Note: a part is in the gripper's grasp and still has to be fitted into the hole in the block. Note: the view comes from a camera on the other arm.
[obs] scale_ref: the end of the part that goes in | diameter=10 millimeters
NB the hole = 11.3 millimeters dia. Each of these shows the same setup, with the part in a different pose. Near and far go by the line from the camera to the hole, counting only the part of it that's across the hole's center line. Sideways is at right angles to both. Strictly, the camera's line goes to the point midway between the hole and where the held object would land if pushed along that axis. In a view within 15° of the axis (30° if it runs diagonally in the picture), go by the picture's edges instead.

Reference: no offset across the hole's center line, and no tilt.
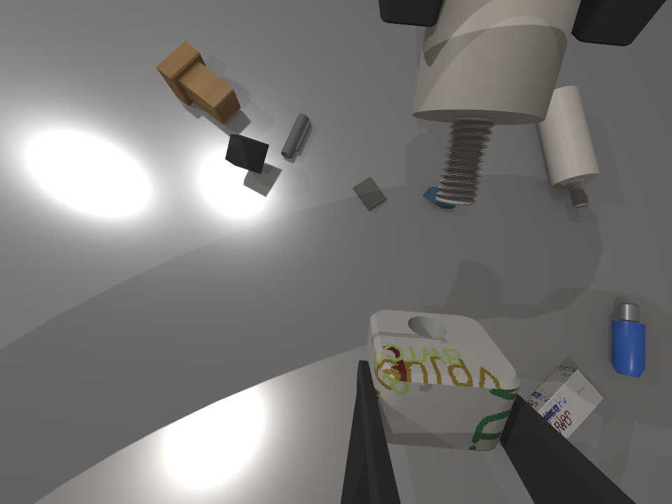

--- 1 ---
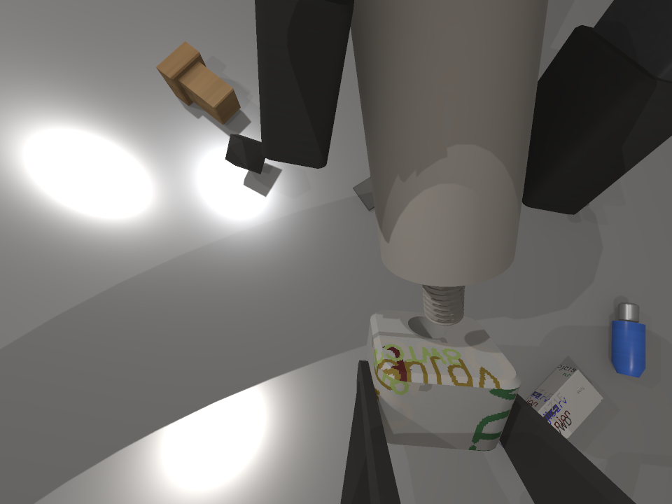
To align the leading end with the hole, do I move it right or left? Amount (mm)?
Left, 3 mm
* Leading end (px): [443, 313]
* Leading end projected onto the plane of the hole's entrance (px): [435, 346]
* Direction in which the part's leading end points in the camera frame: [0.19, 0.85, 0.48]

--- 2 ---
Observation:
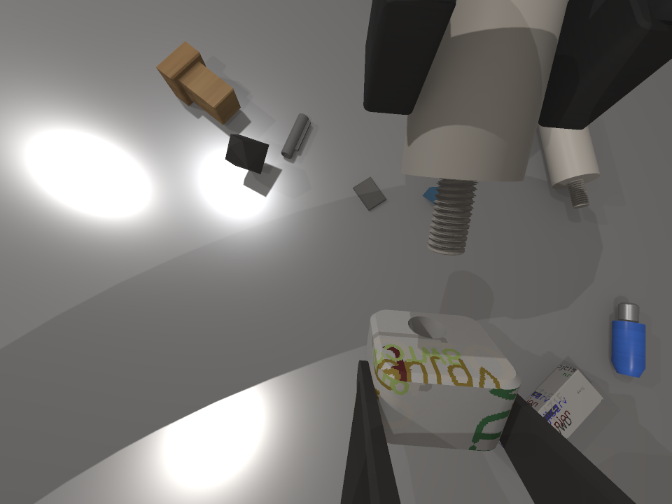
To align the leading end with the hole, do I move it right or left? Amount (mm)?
0 mm
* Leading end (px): [445, 249]
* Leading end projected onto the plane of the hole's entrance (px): [428, 326]
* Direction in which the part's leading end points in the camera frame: [-0.04, 0.94, 0.33]

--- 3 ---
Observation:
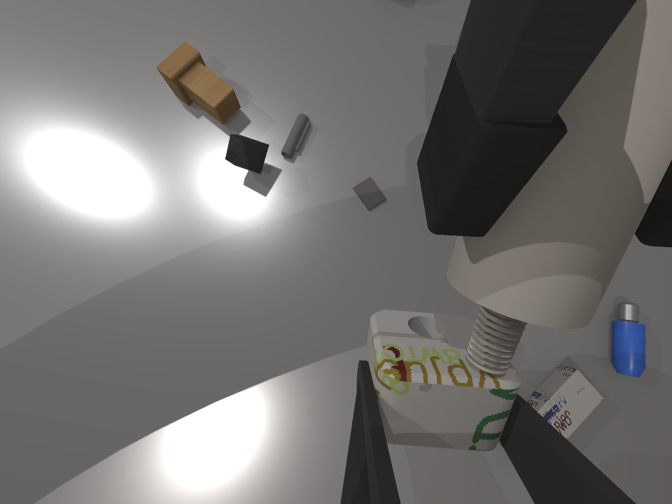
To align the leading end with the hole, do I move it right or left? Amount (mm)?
Left, 16 mm
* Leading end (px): [485, 360]
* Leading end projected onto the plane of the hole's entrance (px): [483, 367]
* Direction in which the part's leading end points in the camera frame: [-0.12, 0.93, 0.35]

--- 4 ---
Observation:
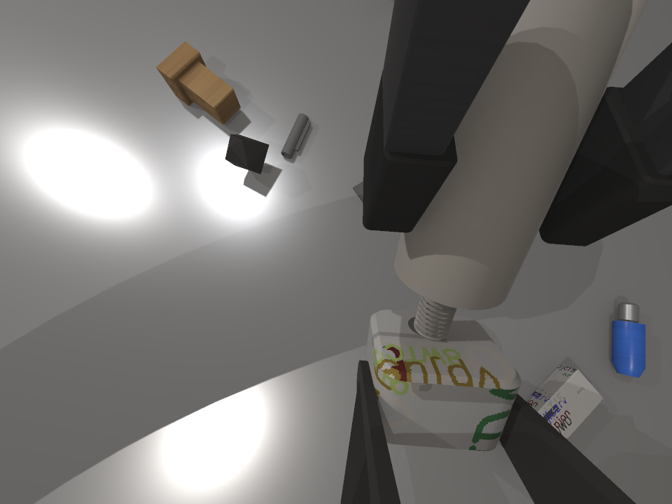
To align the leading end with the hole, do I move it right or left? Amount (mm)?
Left, 1 mm
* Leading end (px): [430, 328]
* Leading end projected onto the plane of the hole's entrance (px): [429, 331]
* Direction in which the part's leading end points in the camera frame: [-0.08, 0.86, 0.50]

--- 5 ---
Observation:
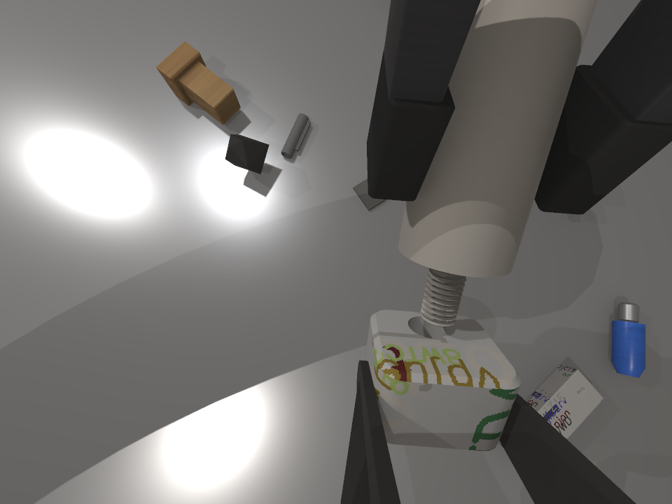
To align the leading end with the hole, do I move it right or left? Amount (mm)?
Left, 2 mm
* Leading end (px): [437, 317]
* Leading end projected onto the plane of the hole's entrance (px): [433, 332]
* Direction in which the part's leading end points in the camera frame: [-0.08, 0.94, 0.35]

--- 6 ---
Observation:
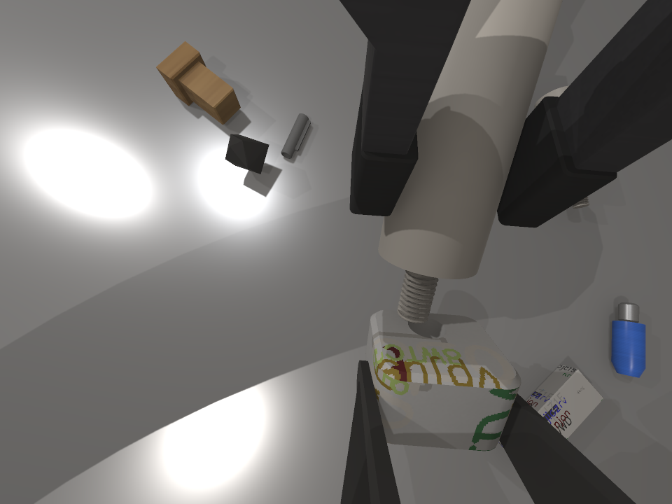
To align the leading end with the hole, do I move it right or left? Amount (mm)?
Right, 5 mm
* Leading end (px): [412, 314]
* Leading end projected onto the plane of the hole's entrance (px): [411, 317]
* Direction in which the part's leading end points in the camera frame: [-0.11, 0.93, 0.35]

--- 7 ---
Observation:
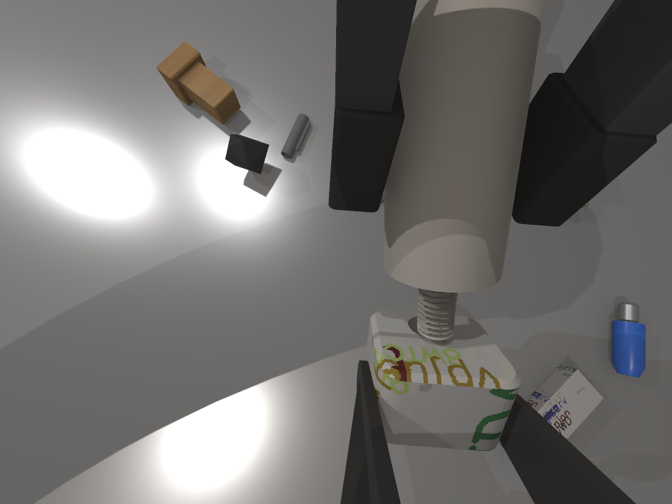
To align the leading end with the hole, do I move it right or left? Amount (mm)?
Left, 2 mm
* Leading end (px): [434, 330]
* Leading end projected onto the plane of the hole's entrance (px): [432, 338]
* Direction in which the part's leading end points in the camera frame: [0.06, 0.94, 0.34]
